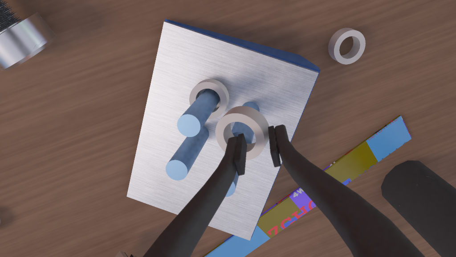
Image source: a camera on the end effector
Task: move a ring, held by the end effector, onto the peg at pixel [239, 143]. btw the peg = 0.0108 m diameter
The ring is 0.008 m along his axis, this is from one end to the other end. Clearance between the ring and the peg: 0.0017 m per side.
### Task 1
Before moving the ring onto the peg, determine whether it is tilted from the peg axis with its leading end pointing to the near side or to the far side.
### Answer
near side

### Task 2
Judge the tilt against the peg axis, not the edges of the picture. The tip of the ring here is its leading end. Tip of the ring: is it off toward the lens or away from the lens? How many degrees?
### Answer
Toward the lens, 10°

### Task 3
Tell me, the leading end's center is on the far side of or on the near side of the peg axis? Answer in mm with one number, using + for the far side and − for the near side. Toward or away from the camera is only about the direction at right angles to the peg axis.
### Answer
-8.8

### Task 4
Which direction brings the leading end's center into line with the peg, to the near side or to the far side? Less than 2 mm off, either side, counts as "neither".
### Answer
far side

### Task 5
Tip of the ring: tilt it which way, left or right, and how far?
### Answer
11° to the left

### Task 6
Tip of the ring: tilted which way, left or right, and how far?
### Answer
11° to the right

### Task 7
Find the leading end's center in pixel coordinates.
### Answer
(246, 129)

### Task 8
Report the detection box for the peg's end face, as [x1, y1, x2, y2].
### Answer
[227, 131, 251, 154]

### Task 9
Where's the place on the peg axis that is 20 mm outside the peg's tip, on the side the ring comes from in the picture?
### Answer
(232, 163)

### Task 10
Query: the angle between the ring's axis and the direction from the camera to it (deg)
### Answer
34

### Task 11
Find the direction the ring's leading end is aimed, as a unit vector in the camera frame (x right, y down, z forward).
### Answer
[0.39, -0.44, 0.81]

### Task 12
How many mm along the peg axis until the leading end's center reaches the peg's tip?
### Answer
3.2 mm

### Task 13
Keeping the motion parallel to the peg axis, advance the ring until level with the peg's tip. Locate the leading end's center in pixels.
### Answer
(246, 126)
